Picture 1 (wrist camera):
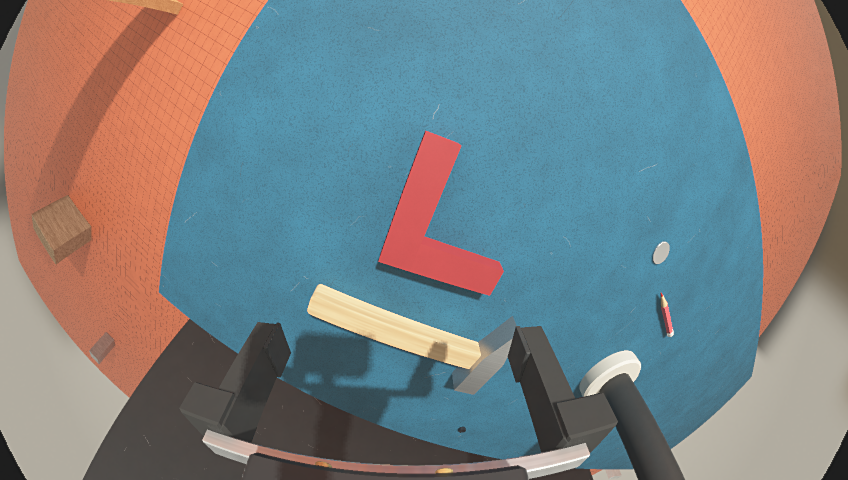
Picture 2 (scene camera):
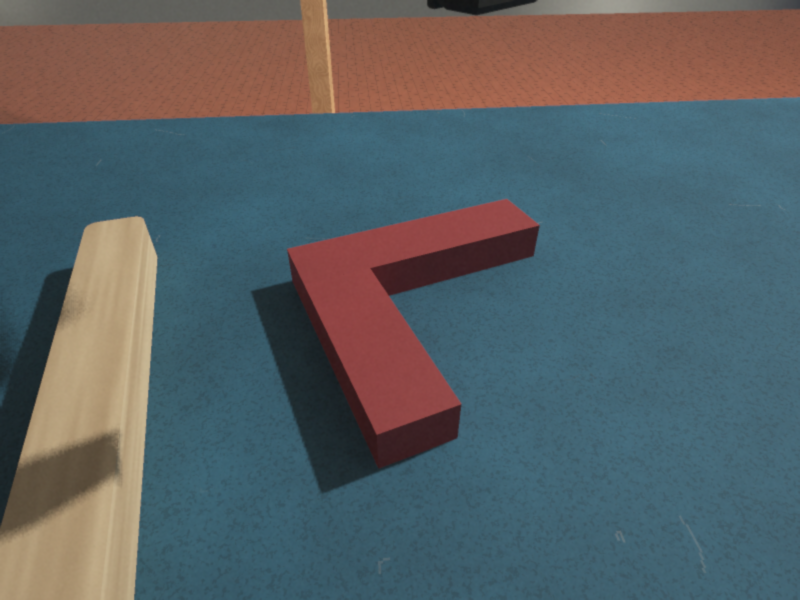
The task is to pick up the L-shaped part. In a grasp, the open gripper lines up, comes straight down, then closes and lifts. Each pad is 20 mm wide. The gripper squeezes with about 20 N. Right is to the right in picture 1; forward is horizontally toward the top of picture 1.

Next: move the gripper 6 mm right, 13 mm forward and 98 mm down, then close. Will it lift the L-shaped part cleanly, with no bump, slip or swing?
Yes

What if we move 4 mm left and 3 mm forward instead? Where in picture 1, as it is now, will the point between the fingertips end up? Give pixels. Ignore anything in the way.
(385, 340)

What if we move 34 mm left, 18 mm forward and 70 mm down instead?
(347, 242)

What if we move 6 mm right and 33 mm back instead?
(411, 386)

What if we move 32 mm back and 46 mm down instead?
(402, 328)

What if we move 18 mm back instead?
(397, 370)

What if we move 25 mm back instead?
(398, 377)

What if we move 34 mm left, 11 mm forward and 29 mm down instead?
(333, 288)

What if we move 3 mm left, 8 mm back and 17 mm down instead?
(392, 331)
